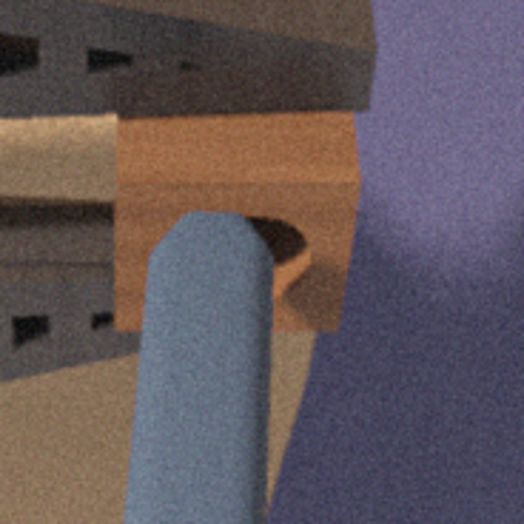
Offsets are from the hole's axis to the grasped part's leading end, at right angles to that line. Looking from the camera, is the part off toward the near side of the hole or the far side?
Near side

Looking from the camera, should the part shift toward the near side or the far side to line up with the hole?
Far side

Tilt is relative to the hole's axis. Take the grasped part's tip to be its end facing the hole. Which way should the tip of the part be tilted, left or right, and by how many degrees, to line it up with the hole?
Left, 3 degrees

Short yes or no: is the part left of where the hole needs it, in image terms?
Yes
